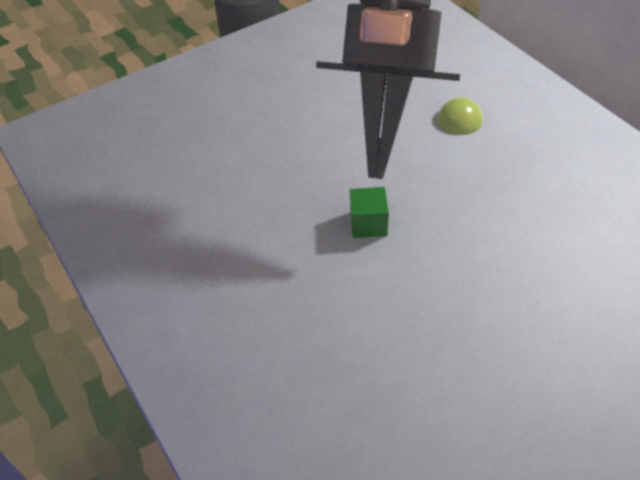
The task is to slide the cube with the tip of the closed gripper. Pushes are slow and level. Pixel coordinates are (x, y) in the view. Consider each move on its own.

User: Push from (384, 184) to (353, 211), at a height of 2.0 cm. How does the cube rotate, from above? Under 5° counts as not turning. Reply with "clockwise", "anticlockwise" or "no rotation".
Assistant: anticlockwise

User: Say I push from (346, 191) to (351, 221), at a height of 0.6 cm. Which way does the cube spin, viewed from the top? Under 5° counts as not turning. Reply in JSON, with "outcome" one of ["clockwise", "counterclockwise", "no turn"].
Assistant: {"outcome": "counterclockwise"}

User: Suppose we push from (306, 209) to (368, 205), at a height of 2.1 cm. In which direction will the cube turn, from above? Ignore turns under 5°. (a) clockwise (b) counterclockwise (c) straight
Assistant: a

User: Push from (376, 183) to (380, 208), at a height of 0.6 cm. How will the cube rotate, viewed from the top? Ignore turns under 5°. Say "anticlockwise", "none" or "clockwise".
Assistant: clockwise

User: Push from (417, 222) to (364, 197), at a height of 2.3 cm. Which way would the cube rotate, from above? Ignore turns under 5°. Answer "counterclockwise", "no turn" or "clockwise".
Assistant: counterclockwise
